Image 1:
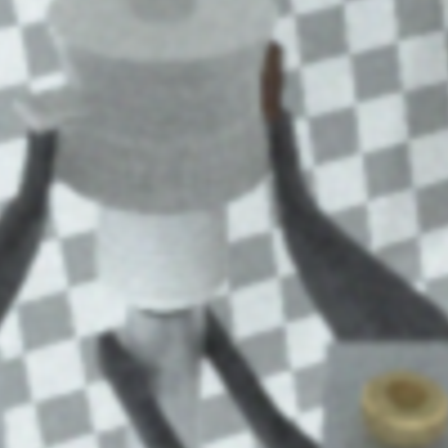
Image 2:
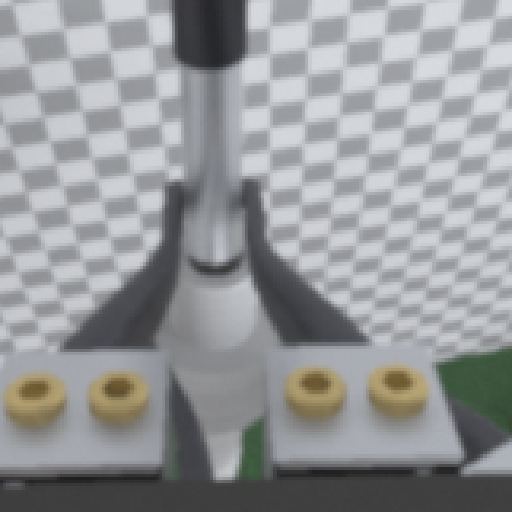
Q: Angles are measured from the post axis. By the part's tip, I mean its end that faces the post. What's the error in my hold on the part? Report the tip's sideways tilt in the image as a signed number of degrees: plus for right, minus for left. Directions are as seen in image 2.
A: 2°
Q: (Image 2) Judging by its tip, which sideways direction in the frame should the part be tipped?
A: Left
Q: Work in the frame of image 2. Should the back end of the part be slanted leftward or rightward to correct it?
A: It should be slanted rightward.
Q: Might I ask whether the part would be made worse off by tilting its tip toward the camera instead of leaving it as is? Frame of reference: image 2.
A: Yes
